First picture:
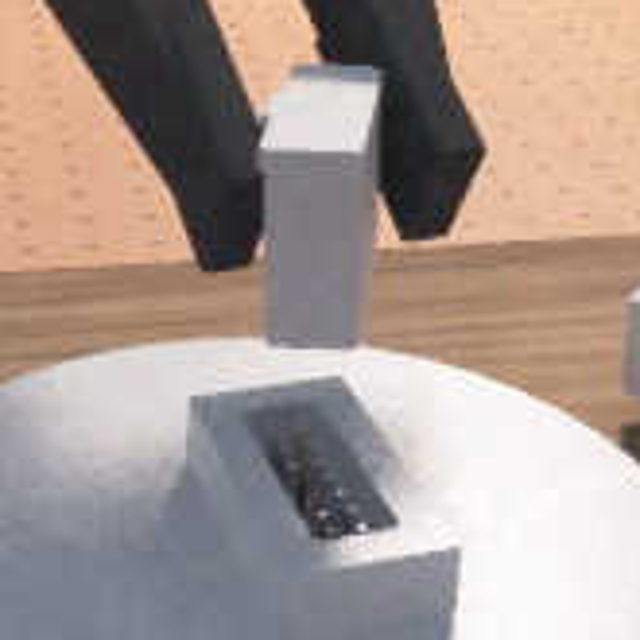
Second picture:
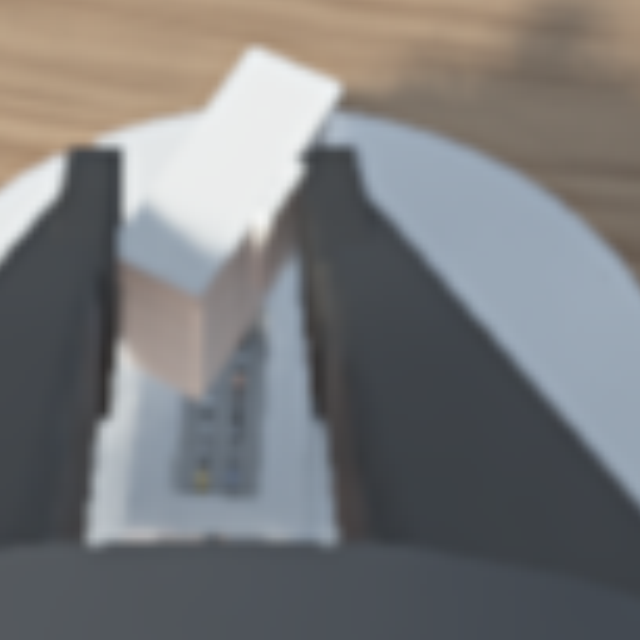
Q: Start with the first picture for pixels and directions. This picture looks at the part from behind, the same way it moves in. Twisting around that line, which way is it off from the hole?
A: Clockwise.
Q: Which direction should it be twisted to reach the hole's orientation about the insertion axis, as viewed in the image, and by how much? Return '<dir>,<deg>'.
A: counterclockwise,26
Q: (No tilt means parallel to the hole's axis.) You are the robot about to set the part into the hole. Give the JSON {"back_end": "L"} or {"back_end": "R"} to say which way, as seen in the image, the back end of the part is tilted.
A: {"back_end": "L"}
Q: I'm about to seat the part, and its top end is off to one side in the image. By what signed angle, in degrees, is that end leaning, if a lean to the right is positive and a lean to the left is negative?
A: -2°
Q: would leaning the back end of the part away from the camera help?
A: no
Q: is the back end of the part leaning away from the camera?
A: yes
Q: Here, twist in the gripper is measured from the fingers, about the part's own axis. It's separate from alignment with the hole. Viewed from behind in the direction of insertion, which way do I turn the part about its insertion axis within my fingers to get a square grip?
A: Anticlockwise
